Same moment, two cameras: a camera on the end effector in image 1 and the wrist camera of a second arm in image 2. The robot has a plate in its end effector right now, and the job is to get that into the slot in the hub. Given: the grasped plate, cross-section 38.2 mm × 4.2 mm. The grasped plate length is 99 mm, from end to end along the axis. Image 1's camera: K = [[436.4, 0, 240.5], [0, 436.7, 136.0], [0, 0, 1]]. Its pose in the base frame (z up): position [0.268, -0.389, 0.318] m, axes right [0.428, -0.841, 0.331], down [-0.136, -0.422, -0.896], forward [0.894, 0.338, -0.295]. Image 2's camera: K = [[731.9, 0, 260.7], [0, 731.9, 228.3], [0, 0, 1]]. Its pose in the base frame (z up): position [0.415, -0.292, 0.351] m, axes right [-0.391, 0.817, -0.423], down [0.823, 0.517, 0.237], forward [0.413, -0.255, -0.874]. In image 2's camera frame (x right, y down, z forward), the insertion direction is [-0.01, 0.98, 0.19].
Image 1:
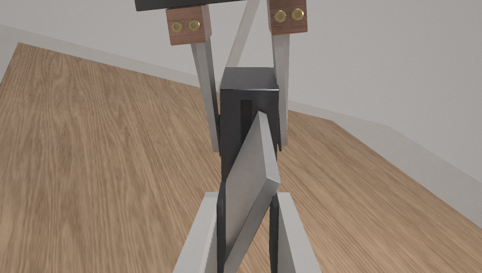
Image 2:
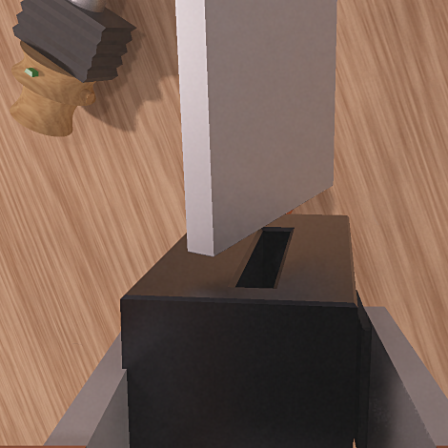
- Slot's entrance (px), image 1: (246, 138)
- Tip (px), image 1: (246, 147)
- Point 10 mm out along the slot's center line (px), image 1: (246, 146)
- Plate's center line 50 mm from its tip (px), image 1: (245, 181)
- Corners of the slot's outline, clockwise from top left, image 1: (241, 101), (251, 101), (251, 173), (241, 173)
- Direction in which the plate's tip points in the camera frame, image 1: [0.02, -0.23, 0.97]
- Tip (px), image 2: (269, 214)
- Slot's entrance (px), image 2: (266, 252)
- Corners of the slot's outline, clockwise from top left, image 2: (263, 227), (290, 228), (272, 287), (233, 285)
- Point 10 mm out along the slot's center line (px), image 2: (267, 187)
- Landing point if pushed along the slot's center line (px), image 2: (269, 248)
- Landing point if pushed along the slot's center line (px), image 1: (246, 143)

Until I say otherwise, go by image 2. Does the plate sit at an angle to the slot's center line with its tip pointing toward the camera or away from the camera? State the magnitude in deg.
Away, 8°

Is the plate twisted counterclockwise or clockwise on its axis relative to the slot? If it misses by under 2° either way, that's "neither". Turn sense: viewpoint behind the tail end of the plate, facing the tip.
Clockwise

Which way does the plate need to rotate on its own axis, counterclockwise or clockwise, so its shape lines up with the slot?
Counterclockwise

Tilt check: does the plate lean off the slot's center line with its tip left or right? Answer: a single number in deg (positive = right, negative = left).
1

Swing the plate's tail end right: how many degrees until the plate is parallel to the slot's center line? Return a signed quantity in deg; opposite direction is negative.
1

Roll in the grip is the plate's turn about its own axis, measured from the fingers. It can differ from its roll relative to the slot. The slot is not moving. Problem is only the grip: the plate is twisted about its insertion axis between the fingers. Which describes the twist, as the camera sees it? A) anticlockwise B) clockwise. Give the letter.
B

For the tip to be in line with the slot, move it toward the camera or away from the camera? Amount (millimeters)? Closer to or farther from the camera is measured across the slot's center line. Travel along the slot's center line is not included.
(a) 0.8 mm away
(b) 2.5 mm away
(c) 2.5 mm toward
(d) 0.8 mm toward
c

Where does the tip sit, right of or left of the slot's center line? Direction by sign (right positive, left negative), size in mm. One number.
0.4
